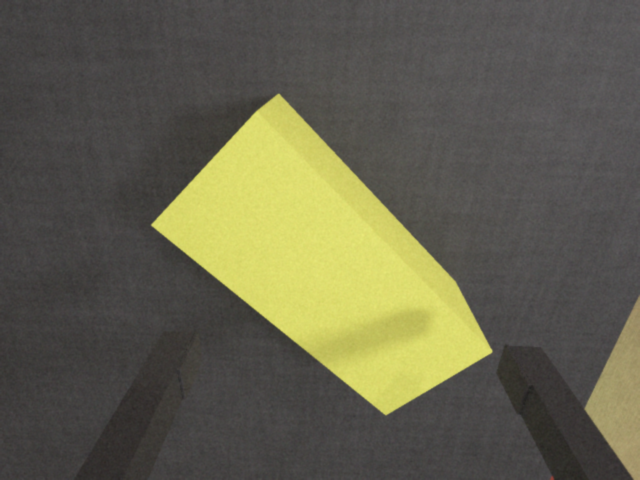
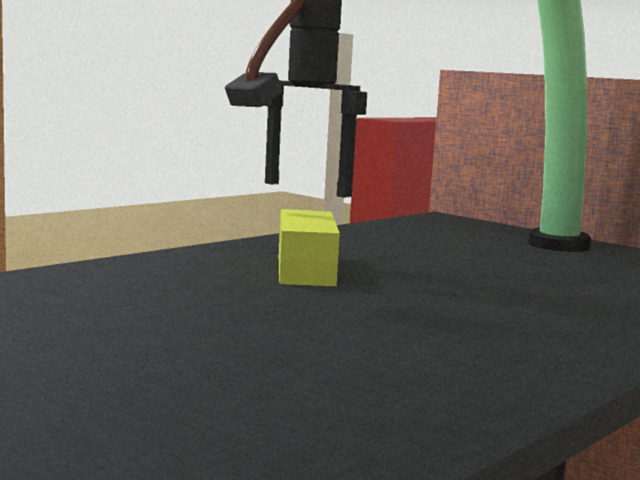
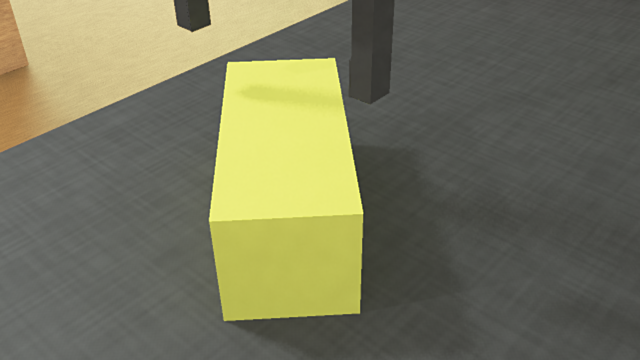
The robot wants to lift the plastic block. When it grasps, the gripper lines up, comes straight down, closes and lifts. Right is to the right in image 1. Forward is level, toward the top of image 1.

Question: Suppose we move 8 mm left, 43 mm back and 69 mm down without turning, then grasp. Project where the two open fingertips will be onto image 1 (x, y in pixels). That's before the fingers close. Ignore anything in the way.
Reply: (234, 320) and (421, 328)

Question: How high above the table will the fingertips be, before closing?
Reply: 29 mm

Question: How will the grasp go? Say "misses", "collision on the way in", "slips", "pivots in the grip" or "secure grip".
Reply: collision on the way in
